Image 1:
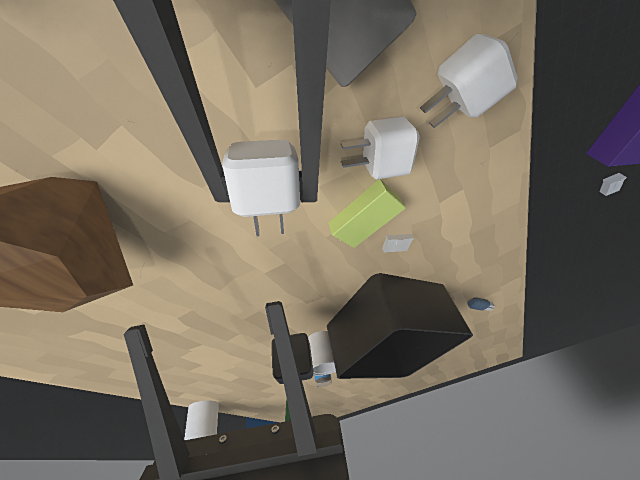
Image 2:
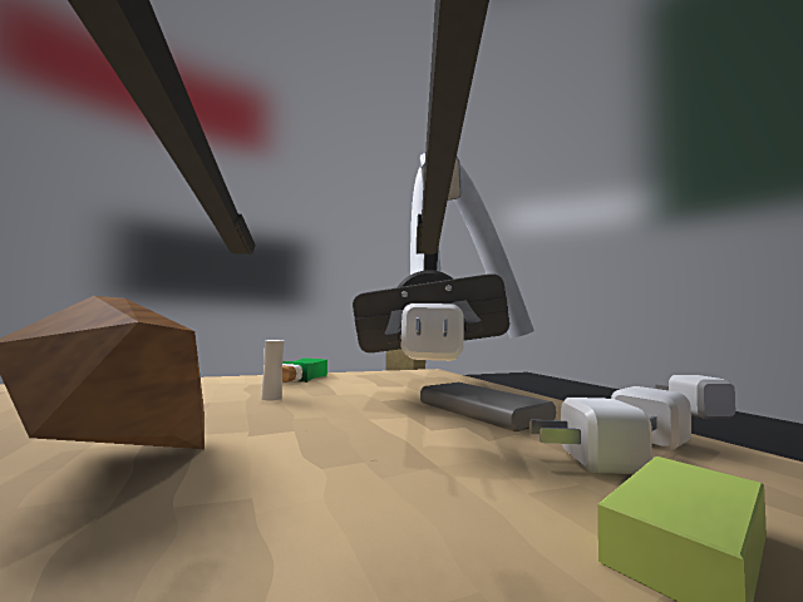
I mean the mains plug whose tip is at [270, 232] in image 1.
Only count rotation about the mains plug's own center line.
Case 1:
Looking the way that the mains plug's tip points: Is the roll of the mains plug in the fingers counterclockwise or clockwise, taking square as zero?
Counterclockwise
